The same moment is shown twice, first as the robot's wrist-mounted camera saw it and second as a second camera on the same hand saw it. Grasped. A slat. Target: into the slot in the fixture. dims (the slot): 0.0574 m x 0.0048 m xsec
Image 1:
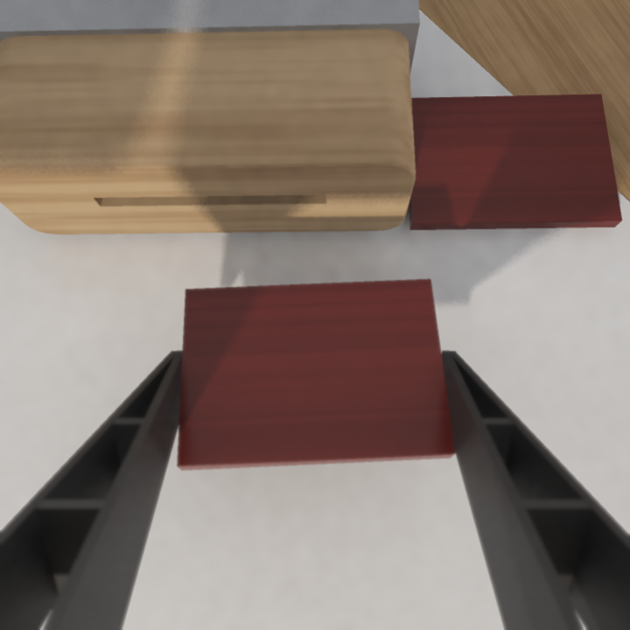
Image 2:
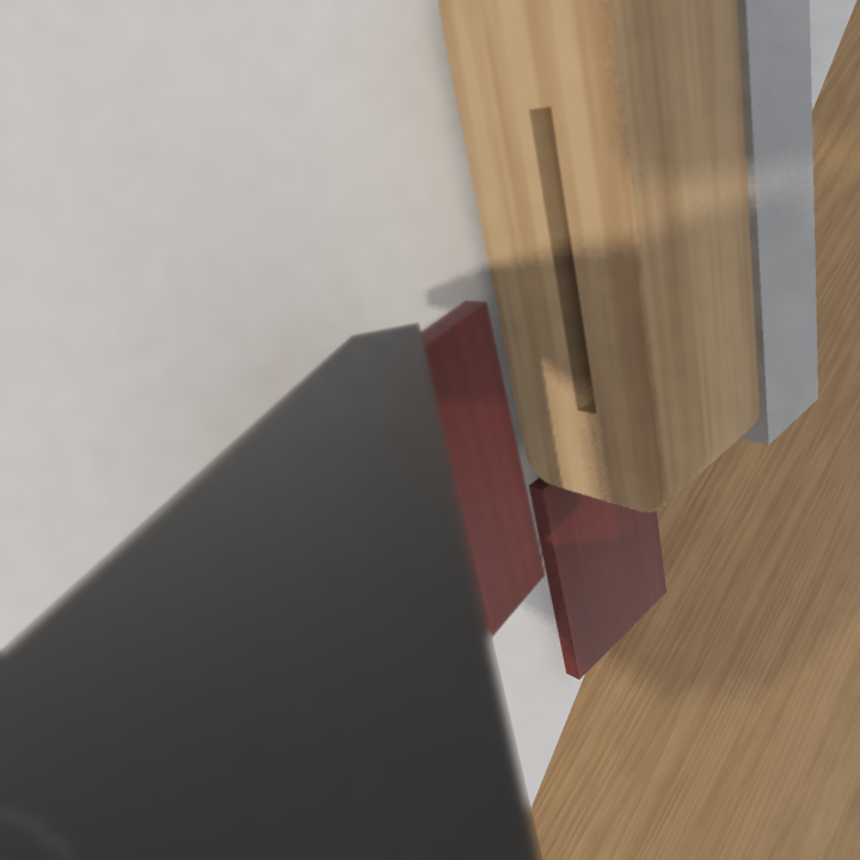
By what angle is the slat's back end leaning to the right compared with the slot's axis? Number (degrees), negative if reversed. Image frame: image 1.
2

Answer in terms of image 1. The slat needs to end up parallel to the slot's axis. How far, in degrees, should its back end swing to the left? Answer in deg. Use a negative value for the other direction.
2

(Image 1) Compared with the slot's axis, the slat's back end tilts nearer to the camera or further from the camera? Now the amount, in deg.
8° nearer

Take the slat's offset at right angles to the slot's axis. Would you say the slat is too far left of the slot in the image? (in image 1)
No

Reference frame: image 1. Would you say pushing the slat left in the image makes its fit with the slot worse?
No

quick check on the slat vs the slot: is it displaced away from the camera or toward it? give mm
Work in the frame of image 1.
toward the camera, 4.1 mm

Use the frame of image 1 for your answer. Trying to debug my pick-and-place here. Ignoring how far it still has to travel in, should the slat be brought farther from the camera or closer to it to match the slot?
Farther

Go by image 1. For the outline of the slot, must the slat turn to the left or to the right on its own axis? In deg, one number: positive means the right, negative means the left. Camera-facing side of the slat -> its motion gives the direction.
-2
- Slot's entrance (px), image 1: (211, 200)
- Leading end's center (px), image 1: (308, 287)
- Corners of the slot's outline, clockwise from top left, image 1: (93, 197), (326, 194), (326, 203), (100, 206)
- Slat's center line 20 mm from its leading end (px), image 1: (312, 368)
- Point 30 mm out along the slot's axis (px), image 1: (204, 316)
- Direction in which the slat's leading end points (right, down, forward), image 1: [-0.04, -0.91, 0.41]
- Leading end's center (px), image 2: (509, 448)
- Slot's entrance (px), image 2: (565, 272)
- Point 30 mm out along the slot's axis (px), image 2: (450, 335)
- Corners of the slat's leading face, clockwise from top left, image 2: (466, 300), (487, 301), (545, 574), (526, 569)
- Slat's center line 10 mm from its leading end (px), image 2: (477, 478)
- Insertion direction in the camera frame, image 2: [0.71, -0.44, 0.55]
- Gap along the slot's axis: 23.4 mm
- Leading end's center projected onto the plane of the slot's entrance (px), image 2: (588, 393)
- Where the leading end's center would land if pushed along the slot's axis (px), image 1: (308, 197)
